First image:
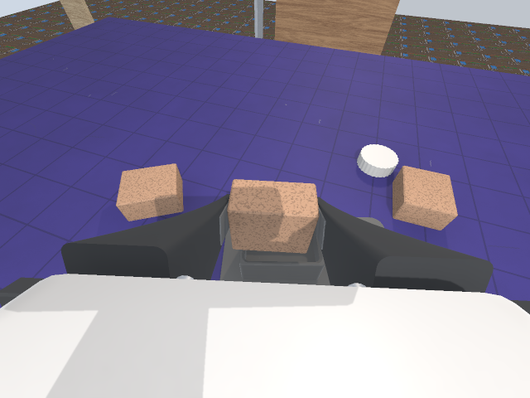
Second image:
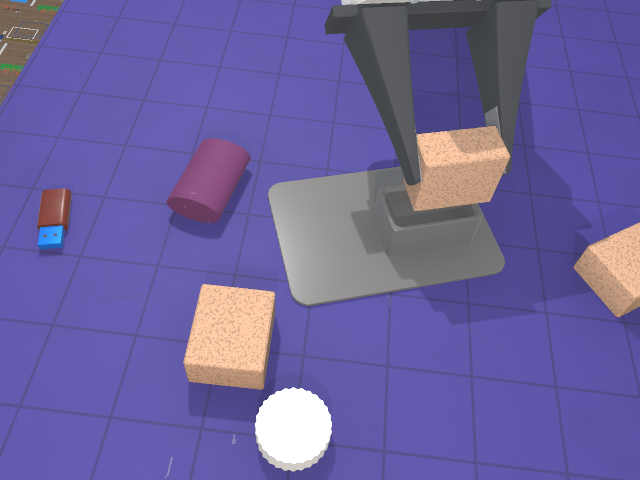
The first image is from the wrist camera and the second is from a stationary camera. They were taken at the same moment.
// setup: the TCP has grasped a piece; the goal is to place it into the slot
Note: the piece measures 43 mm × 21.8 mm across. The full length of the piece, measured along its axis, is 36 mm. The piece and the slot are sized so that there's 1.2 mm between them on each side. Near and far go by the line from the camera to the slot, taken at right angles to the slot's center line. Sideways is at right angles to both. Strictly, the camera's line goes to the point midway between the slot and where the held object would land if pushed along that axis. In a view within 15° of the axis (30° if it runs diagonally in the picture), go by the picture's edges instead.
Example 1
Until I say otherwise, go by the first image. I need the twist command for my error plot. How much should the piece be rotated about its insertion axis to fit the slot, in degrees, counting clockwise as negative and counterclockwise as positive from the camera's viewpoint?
2°
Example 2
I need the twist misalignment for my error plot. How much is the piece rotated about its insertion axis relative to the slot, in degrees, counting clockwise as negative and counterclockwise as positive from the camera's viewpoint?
-2°
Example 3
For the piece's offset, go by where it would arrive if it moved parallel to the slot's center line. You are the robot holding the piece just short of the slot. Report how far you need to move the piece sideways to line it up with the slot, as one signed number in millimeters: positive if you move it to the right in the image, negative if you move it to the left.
+7.4 mm
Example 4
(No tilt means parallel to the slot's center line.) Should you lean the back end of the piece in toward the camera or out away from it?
toward
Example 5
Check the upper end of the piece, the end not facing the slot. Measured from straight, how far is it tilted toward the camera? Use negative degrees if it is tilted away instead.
-2°
